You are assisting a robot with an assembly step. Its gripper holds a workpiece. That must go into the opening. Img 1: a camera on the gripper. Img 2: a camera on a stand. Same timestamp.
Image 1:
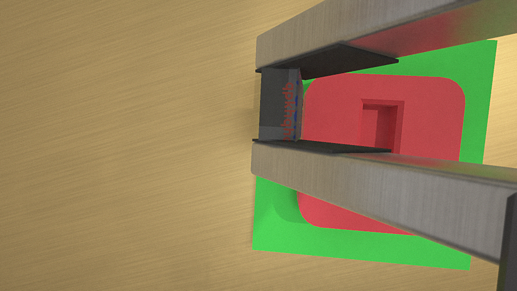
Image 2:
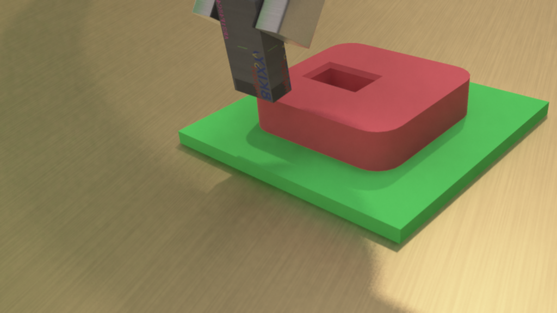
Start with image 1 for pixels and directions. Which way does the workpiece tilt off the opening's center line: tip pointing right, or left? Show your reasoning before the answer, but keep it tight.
Tip at [289, 112]
30 mm back along its center line: [282, 107]
If it were straight, that would be at [292, 107]
The difference has a component of 10.0 px left
At about 3.01 px/mm, that's 10.0 / 3.01 = 3.3 mm
Its back end leans asin(3.3 / 30) = 6° that way, so its tip points right
Final answer: Right
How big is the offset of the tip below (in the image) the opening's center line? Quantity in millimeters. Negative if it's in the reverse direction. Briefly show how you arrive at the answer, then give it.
Tip at [289, 112], opening at [379, 132]
Gap along the axis ≈ 7.6 mm
Pushed straight in, it lands at [289, 113]
Its miss has a component of 19.4 px up in the image
Scale that way ≈ 2.15 px/mm
Offset = 19.4 / 2.15 = 9.0 mm
Final answer: -9.0
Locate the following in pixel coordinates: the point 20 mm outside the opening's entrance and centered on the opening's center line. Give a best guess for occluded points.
[398, 133]
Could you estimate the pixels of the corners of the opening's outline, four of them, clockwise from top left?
[364, 103], [399, 104], [394, 161], [359, 159]
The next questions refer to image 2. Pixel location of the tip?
[263, 91]
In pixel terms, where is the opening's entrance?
[341, 76]
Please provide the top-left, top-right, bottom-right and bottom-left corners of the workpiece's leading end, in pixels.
[237, 90], [253, 80], [289, 91], [273, 103]
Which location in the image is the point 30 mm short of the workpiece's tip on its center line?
[250, 22]
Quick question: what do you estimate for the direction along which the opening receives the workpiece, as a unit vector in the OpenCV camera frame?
[0.08, 0.86, 0.51]
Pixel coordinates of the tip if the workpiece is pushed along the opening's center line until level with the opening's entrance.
[265, 107]
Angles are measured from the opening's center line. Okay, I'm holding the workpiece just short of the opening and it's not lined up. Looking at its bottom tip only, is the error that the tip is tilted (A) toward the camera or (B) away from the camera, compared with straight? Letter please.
B
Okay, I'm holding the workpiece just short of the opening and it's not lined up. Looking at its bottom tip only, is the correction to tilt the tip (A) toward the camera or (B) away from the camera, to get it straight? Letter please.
A
